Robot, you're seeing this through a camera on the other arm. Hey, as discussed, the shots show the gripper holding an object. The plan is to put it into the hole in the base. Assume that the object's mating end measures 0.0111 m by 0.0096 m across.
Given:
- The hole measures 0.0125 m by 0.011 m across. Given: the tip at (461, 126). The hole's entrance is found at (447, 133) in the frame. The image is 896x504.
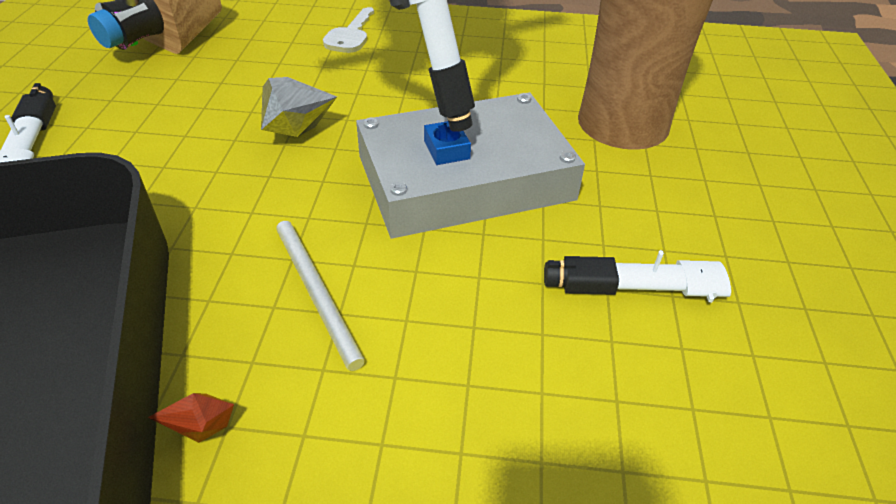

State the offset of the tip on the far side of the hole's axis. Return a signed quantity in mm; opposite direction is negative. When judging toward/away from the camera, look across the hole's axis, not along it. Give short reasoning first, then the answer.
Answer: Tip at (461, 126), hole at (447, 133)
Gap along the axis ≈ 3.7 mm
Pushed straight in, it lands at (461, 134)
Its miss has a component of 0.5 px closer to the camera
Scale that way ≈ 1.4 px/mm
Offset = 0.5 / 1.4 = 0.4 mm
So: -0.4
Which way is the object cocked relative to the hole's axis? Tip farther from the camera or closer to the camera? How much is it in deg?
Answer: closer, 13°
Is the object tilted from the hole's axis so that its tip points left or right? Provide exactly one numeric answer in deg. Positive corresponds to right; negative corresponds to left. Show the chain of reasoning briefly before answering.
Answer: Tip at (461, 126)
30 mm back along its center line: (444, 55)
If it were straight, that would be at (464, 59)
The difference has a component of 20.5 px left
At about 2.62 px/mm, that's 20.5 / 2.62 = 7.8 mm
Its tail end leans asin(7.8 / 30) = 15° that way, so its tip points right
So: 15
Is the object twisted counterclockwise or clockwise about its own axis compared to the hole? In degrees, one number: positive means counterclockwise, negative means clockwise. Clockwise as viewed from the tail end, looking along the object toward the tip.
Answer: 7
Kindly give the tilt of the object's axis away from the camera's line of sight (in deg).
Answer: 69°
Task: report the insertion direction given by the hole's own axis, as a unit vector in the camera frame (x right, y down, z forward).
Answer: [-0.02, 0.70, 0.71]
